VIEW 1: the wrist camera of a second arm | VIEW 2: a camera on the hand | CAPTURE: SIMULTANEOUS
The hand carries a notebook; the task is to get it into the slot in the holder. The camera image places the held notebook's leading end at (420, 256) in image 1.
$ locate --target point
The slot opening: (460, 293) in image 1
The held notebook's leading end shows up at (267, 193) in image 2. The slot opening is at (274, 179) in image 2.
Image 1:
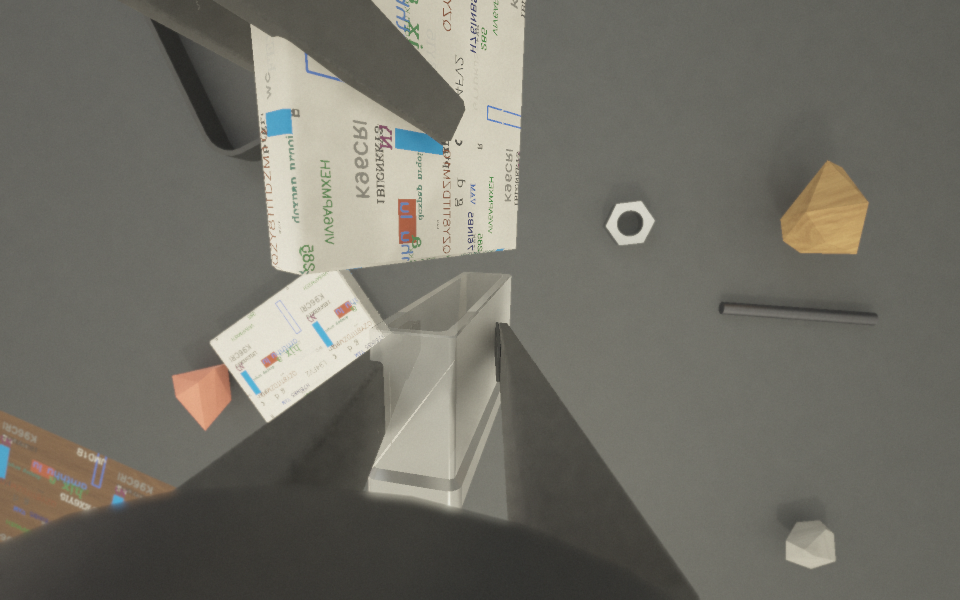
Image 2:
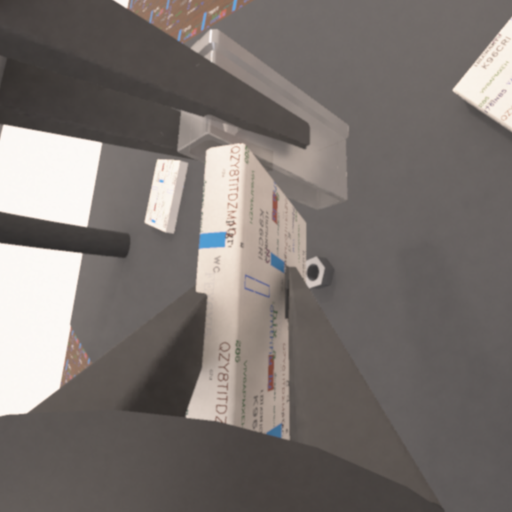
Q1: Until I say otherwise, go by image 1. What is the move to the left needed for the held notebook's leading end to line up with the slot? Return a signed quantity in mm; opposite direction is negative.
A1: -11.1
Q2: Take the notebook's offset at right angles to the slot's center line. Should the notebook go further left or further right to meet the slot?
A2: right
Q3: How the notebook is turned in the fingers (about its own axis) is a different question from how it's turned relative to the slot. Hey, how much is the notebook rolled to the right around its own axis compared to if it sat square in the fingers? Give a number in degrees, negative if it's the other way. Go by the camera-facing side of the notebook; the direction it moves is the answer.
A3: 17.3
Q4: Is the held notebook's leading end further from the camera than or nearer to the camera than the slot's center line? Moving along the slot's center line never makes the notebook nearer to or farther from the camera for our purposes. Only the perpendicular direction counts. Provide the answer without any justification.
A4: nearer
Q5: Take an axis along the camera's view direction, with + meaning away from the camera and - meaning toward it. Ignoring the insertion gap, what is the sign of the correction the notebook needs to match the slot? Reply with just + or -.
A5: +
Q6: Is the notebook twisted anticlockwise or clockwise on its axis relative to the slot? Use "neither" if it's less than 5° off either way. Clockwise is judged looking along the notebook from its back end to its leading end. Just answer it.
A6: clockwise
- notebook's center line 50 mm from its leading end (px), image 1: (418, 48)
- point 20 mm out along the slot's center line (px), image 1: (461, 224)
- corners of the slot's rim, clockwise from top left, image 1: (383, 327), (468, 272), (504, 274), (446, 332)
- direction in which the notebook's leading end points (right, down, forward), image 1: [-0.02, 0.97, 0.22]
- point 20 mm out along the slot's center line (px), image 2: (273, 226)
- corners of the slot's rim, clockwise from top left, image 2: (186, 152), (209, 138), (340, 201), (317, 207)
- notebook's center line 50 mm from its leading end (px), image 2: (263, 332)
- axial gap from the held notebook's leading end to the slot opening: 11.8 mm
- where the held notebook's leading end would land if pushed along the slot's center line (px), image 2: (268, 164)
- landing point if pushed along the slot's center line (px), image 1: (421, 300)
